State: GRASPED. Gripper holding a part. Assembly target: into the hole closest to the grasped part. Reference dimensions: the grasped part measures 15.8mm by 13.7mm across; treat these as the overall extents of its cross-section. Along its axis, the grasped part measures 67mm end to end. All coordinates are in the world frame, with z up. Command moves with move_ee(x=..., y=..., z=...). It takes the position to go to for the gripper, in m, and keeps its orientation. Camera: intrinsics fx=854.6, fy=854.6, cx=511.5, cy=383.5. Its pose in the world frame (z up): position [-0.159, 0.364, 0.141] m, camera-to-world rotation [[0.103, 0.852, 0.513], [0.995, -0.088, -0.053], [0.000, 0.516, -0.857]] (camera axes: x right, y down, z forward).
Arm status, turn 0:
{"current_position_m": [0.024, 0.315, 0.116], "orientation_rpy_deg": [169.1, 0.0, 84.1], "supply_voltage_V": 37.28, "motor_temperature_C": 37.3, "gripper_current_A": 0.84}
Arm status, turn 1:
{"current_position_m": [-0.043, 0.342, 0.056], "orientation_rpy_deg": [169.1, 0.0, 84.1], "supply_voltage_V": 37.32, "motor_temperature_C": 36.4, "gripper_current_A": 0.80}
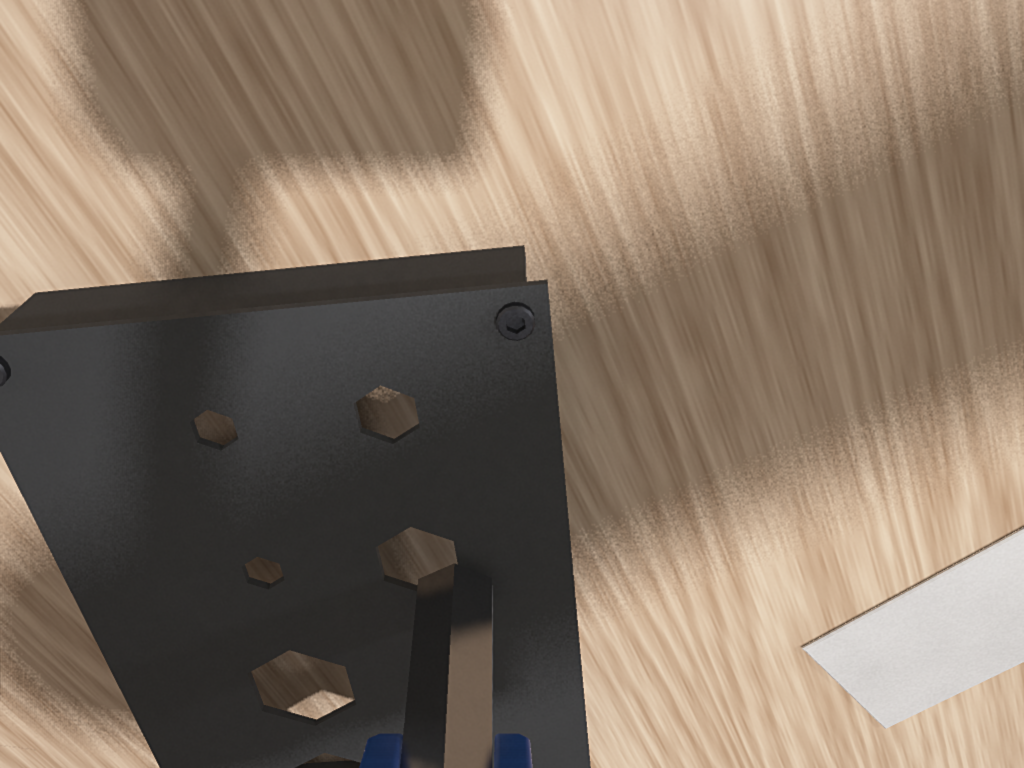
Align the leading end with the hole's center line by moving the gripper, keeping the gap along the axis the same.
move_ee(x=-0.049, y=0.336, z=0.056)
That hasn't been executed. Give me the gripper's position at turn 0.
[0.024, 0.315, 0.116]
